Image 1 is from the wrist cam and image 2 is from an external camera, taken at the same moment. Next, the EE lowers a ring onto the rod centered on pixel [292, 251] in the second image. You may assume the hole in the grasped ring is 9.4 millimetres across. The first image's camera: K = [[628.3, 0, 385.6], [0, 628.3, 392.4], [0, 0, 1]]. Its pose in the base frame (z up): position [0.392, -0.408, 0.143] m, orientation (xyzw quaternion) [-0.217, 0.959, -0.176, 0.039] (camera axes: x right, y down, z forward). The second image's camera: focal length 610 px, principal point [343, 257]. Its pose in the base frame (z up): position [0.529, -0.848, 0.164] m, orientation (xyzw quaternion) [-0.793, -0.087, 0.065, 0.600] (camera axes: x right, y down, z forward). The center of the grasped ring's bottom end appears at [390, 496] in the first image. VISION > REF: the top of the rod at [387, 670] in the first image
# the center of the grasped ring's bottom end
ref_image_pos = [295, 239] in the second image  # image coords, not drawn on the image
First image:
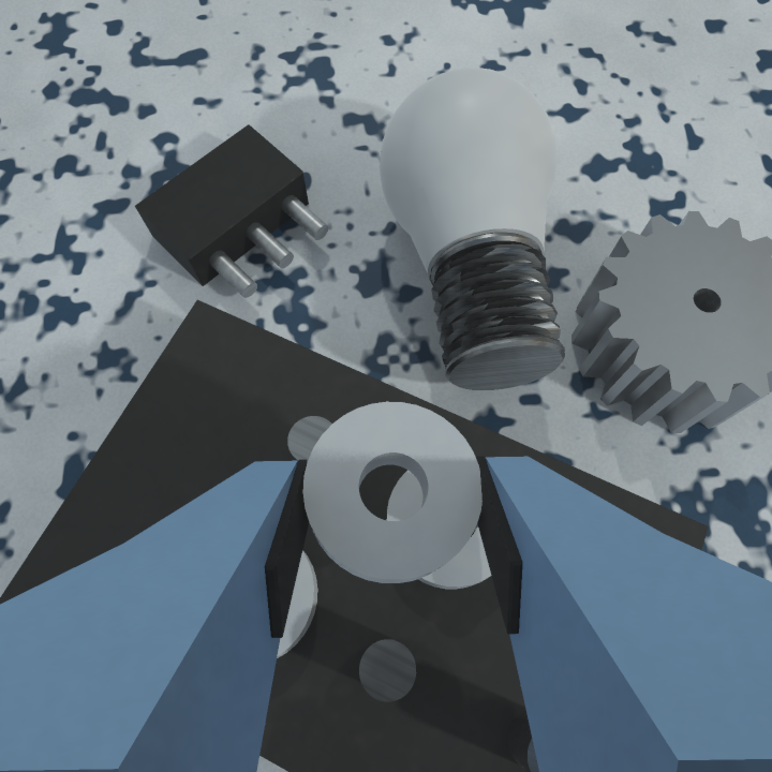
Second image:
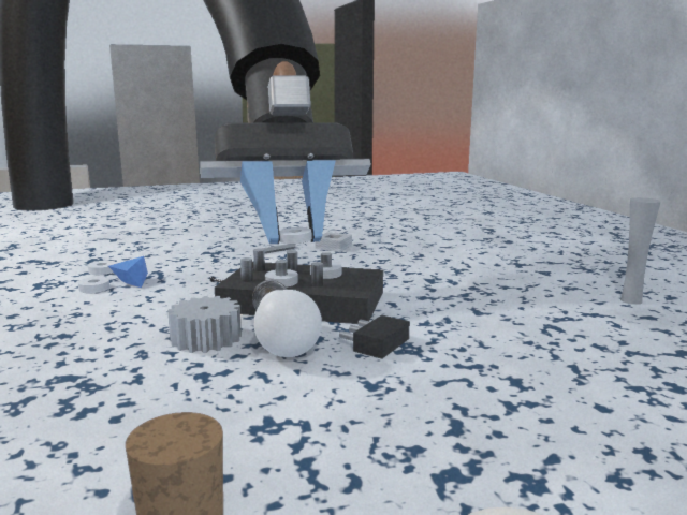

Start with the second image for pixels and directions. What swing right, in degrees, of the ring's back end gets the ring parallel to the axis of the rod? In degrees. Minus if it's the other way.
3
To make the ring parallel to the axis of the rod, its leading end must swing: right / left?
left
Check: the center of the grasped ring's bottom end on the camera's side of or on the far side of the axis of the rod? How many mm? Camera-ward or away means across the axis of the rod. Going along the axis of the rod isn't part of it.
23.7 mm to the camera's side
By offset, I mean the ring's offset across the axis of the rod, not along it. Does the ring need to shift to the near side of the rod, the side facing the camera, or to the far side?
far
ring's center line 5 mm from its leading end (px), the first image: [392, 489]
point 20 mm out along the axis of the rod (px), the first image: [388, 679]
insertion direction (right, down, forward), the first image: [0.00, 0.35, 0.94]
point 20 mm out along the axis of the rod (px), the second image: [291, 227]
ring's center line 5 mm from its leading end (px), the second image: [295, 233]
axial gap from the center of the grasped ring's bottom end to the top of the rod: 15.8 mm
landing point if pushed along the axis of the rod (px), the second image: [296, 260]
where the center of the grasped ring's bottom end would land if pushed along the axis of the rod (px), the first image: [389, 515]
